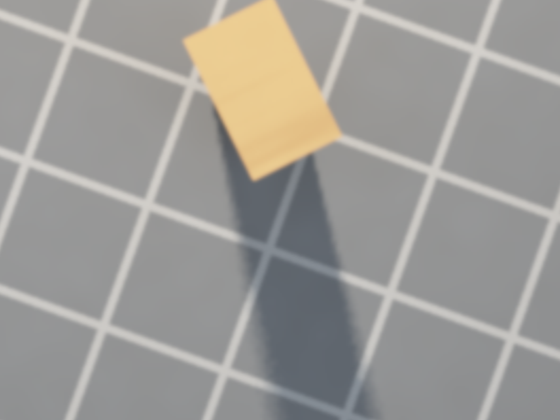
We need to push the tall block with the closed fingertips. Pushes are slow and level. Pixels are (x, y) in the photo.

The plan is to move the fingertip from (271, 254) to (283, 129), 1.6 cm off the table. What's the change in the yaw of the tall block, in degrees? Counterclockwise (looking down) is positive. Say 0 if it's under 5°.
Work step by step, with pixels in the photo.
In the photo, it goes mostly up.
The center of mass is at (259, 96). Projected to the push's height, it's at (257, 101).
The push's line passes right of the center of mass.
Pushing up, right of the center of mass, turns it counterclockwise.
Answer: 14
